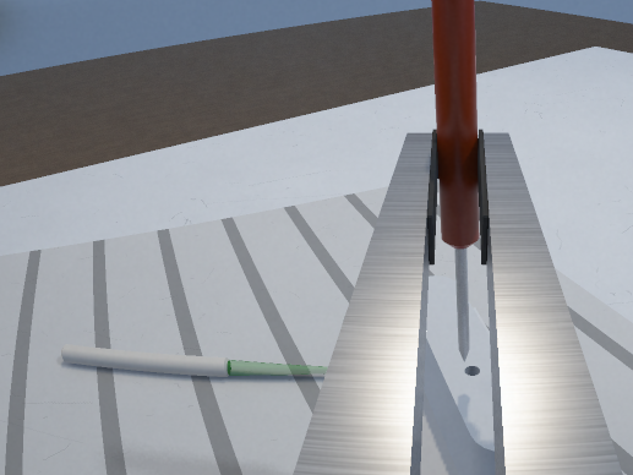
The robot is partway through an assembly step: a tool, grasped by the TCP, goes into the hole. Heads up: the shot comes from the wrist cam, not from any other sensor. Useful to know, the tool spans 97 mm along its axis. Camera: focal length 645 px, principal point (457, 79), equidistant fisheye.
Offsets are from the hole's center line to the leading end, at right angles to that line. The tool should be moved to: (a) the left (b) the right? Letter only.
b
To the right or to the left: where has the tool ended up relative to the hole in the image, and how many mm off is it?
To the left, 2.1 mm
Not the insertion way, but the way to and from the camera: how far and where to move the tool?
6.7 mm farther from the camera
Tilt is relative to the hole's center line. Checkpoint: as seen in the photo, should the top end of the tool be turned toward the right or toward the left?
right
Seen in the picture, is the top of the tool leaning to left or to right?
left
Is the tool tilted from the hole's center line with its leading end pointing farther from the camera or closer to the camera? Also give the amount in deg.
1 degree farther
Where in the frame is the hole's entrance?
(472, 370)
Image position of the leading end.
(464, 361)
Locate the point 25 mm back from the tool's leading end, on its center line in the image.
(461, 282)
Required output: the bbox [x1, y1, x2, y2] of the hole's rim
[464, 365, 480, 375]
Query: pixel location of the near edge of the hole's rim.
(472, 375)
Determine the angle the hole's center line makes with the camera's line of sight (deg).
49
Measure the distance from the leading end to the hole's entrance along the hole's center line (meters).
0.0092
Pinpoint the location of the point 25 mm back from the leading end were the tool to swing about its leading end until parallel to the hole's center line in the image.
(465, 281)
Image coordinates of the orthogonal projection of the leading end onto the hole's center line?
(472, 345)
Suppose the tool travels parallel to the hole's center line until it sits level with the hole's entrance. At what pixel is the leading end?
(464, 386)
